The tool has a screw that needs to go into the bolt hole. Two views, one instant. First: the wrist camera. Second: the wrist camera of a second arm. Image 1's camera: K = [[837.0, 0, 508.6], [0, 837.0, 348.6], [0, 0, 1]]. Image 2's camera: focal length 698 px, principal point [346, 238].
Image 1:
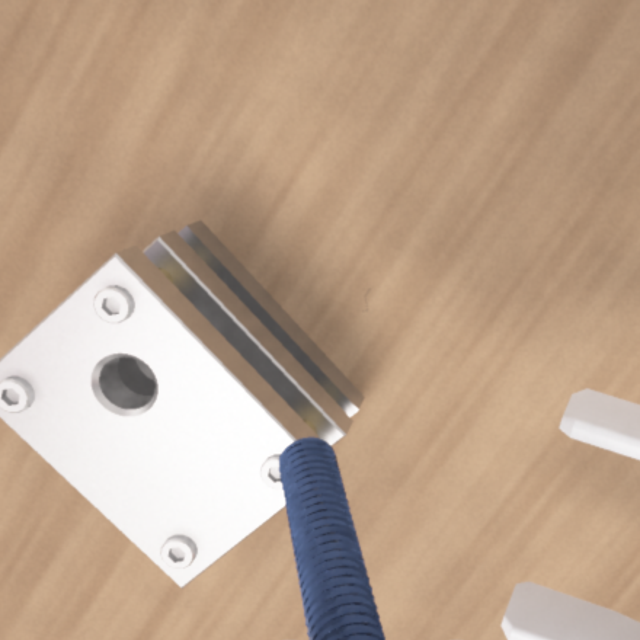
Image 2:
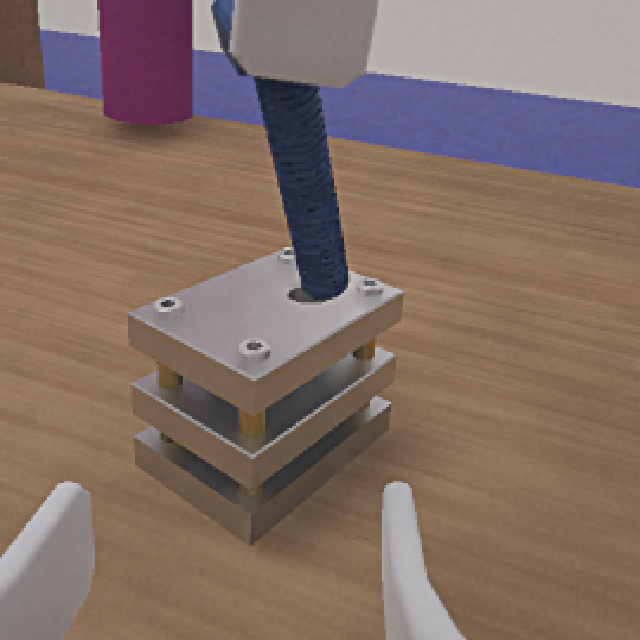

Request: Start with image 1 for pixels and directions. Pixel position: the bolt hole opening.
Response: [124, 385]

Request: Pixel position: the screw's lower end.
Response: [306, 458]

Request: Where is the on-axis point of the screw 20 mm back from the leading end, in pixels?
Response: [329, 561]

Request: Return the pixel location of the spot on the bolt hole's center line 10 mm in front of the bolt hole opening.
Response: [94, 407]

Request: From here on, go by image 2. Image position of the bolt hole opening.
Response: [309, 292]

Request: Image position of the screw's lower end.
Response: [325, 282]

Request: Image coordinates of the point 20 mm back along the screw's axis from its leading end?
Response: [307, 187]

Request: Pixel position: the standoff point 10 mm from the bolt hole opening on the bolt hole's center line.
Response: [311, 248]

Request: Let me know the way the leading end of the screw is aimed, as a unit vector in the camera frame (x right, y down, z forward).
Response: [0.11, 0.71, 0.70]

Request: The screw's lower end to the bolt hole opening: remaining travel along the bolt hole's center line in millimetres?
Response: 18.1 mm

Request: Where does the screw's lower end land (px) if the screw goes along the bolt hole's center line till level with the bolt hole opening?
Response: [319, 379]

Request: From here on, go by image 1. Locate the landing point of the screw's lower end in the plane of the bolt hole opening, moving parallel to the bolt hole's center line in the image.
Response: [333, 412]

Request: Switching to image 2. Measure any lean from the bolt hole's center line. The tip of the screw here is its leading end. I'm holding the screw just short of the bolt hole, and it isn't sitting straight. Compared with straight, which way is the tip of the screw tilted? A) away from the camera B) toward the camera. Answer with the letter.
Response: A

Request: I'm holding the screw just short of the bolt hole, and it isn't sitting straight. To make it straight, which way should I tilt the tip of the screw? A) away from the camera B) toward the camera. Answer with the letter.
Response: B

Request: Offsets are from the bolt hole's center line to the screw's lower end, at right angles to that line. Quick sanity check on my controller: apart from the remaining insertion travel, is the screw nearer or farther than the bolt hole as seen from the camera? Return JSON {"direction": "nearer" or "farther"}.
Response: {"direction": "nearer"}

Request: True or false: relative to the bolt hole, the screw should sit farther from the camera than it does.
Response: True

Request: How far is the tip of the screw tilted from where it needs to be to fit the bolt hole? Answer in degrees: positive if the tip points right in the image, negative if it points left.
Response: +10°

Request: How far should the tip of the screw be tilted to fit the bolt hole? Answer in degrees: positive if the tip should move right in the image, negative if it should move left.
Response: -10°

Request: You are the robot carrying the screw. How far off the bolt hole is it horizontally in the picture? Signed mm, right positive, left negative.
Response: +2.9 mm

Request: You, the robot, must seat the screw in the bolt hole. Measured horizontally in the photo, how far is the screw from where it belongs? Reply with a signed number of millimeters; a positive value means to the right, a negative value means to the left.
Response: +2.9 mm

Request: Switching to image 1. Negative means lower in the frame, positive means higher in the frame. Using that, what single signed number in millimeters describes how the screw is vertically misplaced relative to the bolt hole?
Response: -4.5 mm

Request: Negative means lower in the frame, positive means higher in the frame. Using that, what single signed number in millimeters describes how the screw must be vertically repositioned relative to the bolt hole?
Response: +4.5 mm
